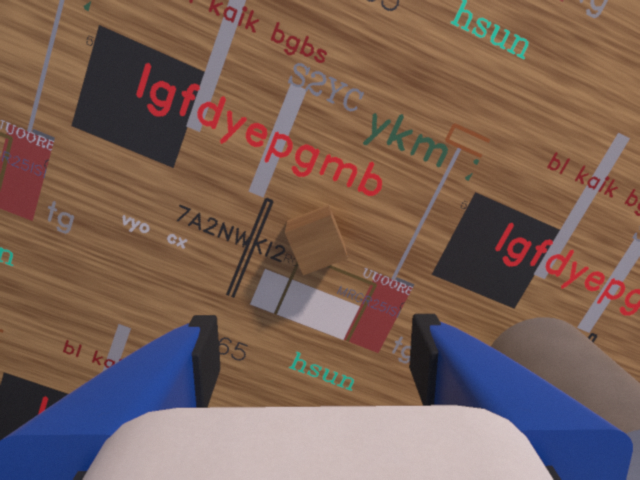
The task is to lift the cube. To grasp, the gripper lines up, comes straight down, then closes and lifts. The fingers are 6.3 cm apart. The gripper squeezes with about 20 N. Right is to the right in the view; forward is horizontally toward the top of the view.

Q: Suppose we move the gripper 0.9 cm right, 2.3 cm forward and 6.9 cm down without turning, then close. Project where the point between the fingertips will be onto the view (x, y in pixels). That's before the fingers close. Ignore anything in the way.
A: (333, 221)

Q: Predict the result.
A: It's held firmly, and lifts cleanly.

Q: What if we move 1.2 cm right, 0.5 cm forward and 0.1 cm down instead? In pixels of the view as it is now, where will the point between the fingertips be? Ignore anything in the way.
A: (351, 328)

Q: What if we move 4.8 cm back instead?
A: (315, 461)

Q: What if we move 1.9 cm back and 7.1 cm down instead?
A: (314, 303)

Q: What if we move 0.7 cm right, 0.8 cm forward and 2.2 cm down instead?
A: (332, 293)

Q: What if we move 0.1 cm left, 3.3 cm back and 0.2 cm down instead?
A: (311, 423)
